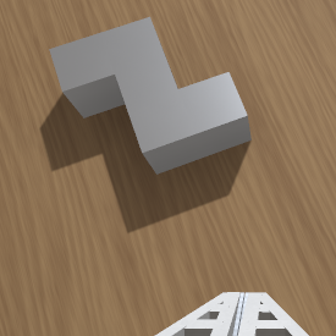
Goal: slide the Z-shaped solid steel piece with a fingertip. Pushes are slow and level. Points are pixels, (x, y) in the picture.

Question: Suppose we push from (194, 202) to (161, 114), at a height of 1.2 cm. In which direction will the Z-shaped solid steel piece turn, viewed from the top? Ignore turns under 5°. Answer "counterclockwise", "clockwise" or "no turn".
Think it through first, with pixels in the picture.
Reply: In the picture, it goes mostly up.
The center of mass is at (153, 95).
The push's line passes through the center of mass.
Pushing up, through the center of mass, slides it with almost no turn.
Answer: no turn
